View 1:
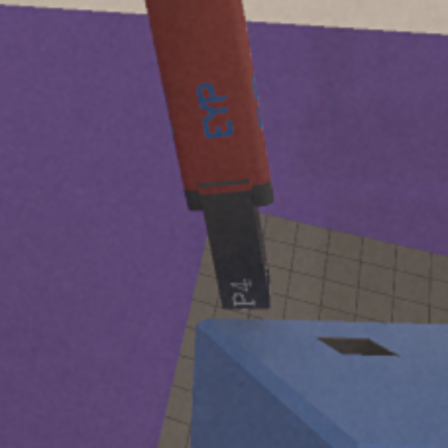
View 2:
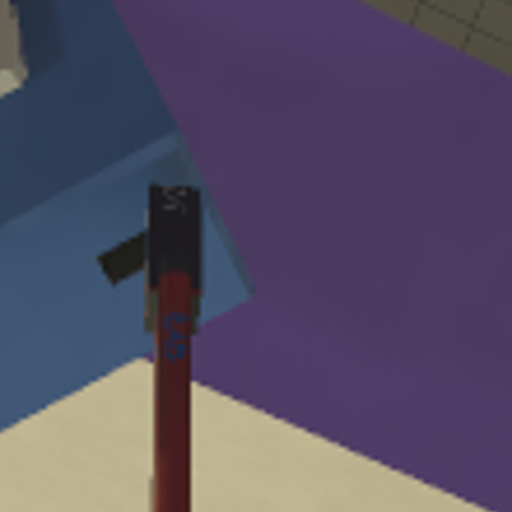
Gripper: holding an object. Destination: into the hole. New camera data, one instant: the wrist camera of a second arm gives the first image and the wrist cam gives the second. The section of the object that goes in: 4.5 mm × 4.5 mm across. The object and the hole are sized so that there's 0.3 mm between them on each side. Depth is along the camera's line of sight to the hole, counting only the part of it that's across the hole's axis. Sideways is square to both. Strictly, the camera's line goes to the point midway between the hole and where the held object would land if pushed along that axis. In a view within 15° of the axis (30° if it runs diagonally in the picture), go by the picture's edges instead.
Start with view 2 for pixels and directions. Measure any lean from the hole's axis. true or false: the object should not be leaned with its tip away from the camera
true
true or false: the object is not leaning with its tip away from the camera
false
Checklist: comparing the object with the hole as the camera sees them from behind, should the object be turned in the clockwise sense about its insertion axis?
No
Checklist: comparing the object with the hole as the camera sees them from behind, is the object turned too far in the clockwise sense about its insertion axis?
Yes
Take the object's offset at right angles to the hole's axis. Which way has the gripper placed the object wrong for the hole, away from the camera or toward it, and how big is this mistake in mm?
Toward the camera, 8.1 mm.
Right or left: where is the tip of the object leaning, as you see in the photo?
right
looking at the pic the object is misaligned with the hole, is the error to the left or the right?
to the right
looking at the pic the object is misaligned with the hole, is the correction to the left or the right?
to the left
